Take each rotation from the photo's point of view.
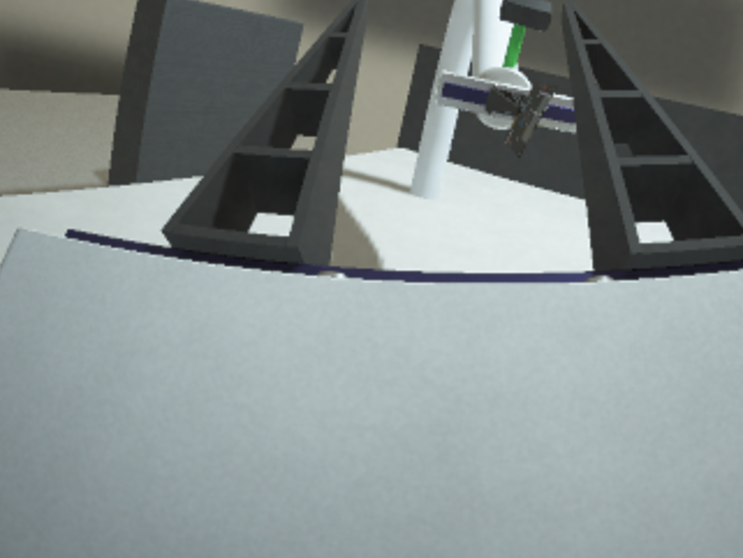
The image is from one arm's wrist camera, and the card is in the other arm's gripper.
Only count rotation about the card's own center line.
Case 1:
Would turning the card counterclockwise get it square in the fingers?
yes
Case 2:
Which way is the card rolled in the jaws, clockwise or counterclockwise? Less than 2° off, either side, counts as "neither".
clockwise
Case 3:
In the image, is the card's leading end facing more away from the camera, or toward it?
toward
